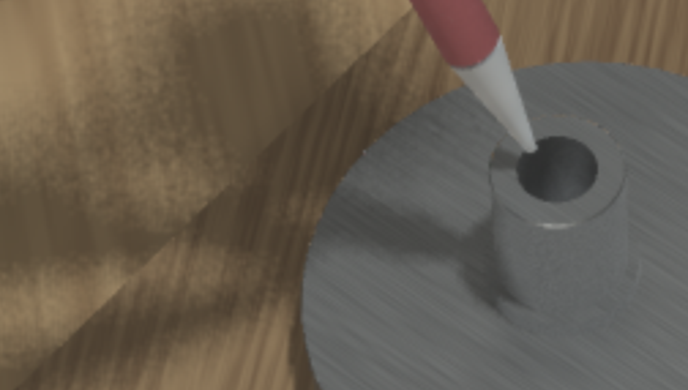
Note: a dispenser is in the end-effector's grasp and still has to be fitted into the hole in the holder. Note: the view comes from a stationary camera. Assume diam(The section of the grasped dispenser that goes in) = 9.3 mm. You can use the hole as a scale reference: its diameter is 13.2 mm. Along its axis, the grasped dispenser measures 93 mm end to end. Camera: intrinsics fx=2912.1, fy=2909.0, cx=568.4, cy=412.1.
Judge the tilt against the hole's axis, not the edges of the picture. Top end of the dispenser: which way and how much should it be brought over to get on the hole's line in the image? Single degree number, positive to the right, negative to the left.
19°
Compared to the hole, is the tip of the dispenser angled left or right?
Right.
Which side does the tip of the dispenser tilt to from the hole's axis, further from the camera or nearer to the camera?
Nearer
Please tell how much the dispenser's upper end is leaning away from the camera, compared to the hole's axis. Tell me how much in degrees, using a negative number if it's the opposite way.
7
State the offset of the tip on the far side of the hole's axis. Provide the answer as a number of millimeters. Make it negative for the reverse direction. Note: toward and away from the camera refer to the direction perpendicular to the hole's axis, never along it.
0.7
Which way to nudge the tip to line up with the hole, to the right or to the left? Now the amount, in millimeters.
Right, 4.0 mm
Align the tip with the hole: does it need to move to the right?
Yes
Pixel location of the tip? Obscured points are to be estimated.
(531, 148)
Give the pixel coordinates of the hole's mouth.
(557, 169)
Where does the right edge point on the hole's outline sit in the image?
(597, 166)
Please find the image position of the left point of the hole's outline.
(516, 171)
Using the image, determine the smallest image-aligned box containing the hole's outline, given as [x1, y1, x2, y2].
[516, 136, 597, 202]
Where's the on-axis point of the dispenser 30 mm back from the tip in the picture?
(459, 24)
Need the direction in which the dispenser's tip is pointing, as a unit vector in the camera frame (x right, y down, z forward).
[0.35, 0.56, 0.75]
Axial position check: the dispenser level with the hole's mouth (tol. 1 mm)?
No
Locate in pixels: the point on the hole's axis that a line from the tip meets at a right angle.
(556, 150)
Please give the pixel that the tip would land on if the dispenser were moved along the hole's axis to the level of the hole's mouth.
(532, 167)
